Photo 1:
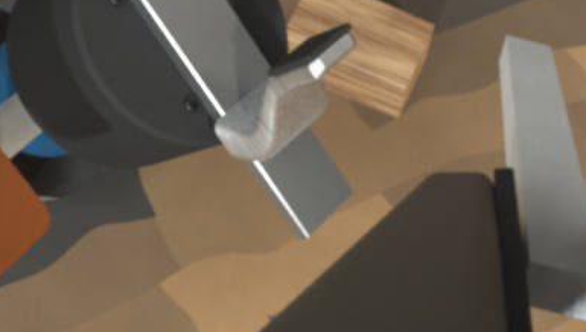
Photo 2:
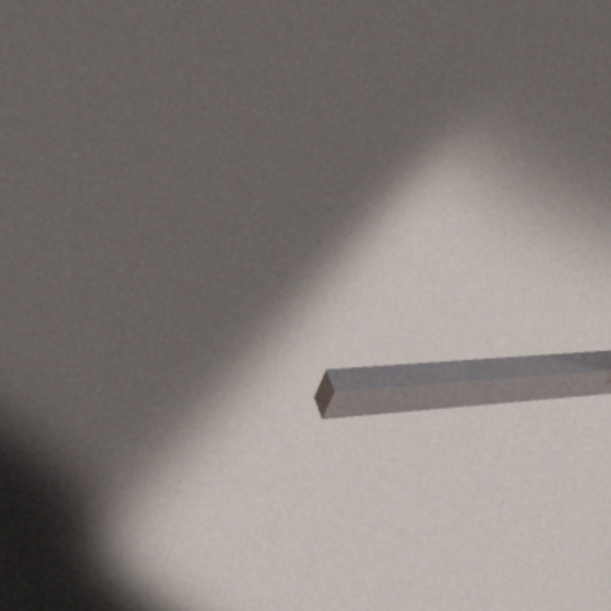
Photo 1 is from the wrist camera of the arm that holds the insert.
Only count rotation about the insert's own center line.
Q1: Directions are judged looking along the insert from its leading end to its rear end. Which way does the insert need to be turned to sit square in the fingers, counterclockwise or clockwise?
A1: clockwise

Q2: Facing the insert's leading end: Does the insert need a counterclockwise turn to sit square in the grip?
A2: no
